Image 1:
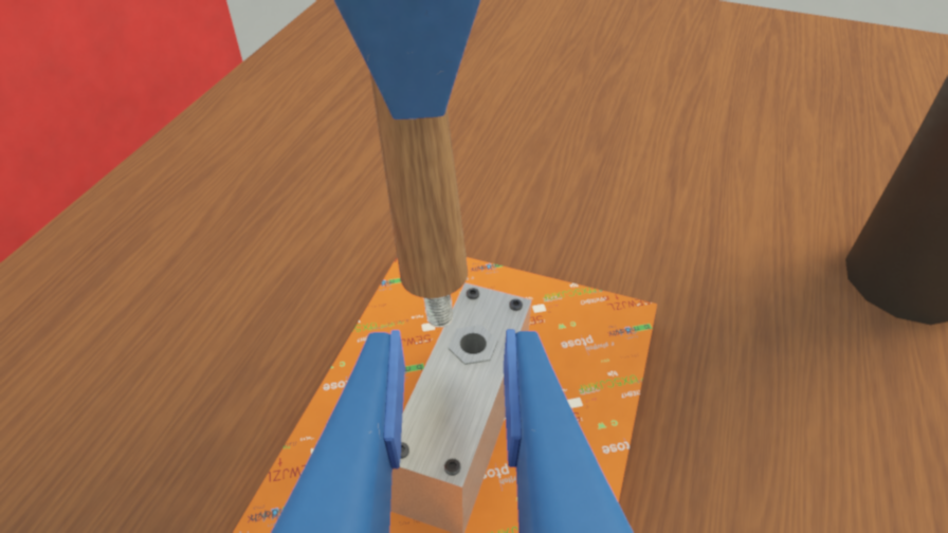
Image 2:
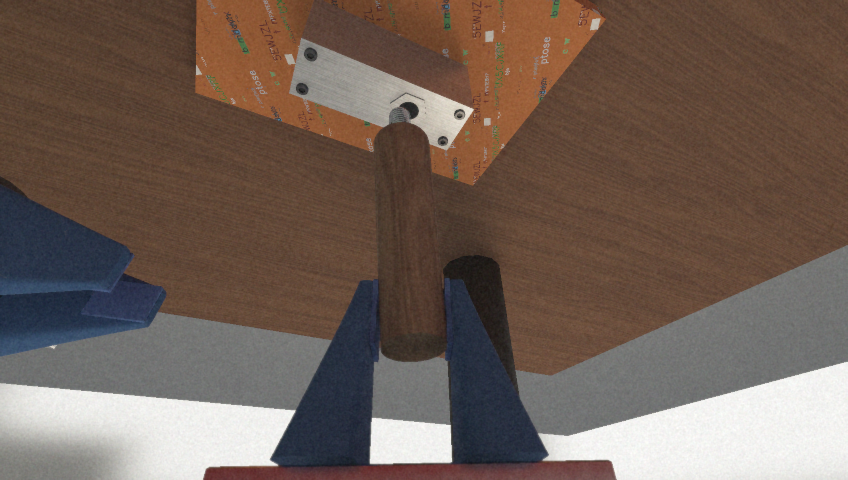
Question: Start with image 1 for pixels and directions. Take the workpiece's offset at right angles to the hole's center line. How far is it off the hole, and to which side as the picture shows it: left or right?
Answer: 12 mm to the left

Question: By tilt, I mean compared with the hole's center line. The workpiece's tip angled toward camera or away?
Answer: toward

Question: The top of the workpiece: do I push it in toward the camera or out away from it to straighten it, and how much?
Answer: In toward the camera, 3 degrees

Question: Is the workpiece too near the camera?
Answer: Yes

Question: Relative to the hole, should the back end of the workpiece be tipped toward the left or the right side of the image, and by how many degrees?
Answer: Toward the right side, 4 degrees
